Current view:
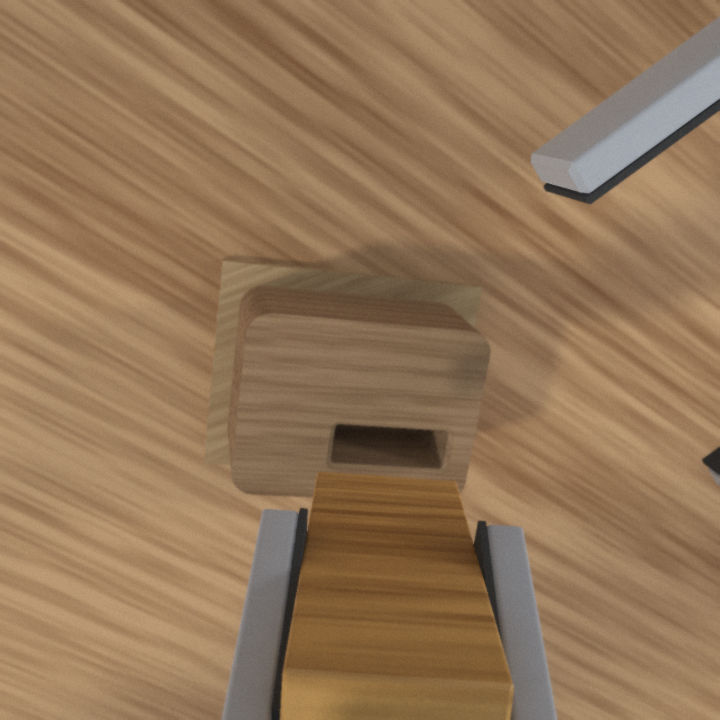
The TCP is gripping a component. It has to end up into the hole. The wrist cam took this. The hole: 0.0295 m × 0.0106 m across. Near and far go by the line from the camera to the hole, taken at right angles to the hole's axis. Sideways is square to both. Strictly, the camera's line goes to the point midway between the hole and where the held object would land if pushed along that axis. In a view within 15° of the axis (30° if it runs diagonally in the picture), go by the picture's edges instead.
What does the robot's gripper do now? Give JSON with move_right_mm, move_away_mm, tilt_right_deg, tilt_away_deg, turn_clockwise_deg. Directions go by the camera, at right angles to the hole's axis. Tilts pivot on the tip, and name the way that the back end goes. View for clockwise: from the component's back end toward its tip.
{"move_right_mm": 6.0, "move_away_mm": 9.5, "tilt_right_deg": 8, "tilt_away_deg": 10, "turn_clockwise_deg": 4}
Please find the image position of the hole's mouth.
(391, 448)
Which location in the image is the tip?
(385, 497)
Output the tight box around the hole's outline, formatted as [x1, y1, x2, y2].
[330, 425, 450, 471]
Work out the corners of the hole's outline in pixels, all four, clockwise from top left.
(336, 425), (450, 432), (443, 471), (330, 465)
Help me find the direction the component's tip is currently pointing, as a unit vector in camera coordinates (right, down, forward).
[0.01, -0.22, 0.98]
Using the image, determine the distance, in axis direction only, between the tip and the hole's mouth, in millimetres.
36.8 mm
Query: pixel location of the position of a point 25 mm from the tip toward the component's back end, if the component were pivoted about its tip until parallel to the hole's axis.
(414, 562)
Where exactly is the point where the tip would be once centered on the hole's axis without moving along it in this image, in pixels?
(428, 520)
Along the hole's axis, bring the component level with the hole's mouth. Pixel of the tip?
(354, 428)
